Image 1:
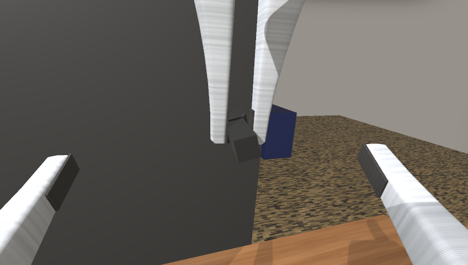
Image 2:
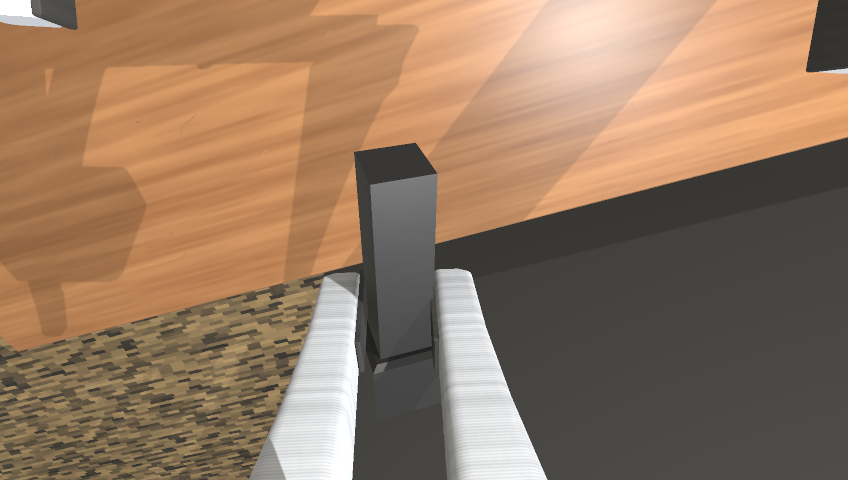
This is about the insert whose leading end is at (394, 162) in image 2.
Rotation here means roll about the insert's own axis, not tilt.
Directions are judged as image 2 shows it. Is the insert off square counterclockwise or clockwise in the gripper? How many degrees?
counterclockwise, 17°
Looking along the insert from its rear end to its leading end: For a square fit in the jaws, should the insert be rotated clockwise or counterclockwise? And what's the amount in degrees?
counterclockwise, 17°
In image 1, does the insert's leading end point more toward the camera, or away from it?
toward
